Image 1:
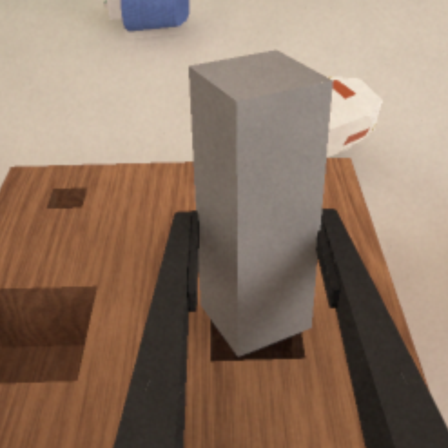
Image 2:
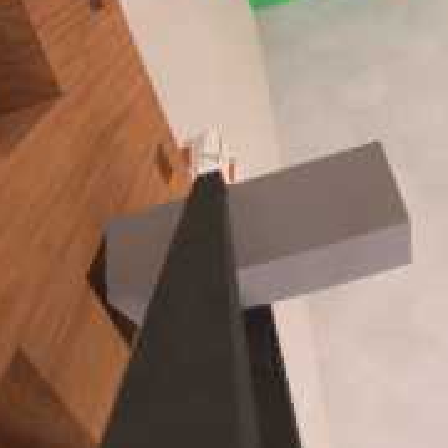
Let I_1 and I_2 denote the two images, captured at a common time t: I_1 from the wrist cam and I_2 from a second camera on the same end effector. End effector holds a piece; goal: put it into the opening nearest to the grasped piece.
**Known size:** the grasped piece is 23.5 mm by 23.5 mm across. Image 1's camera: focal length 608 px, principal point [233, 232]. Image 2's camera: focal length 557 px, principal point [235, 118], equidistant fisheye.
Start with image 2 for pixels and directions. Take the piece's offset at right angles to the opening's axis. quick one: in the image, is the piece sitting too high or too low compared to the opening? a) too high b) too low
a
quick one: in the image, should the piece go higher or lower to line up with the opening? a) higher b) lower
b
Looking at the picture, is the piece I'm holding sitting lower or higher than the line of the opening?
higher
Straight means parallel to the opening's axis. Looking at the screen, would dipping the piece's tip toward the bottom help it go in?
No
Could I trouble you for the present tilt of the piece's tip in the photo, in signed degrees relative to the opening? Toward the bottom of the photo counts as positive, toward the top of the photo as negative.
+2°
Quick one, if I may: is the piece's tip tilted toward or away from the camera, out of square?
Toward
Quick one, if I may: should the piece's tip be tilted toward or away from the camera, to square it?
Away
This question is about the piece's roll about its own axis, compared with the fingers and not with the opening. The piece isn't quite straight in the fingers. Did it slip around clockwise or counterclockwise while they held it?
It slipped around counterclockwise, 26 degrees.
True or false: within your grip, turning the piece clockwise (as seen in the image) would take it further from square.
False
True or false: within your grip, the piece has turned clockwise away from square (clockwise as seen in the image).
False
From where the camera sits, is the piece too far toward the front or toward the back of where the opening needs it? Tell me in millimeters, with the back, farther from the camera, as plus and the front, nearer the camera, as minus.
+2 mm
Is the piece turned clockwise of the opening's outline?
No.
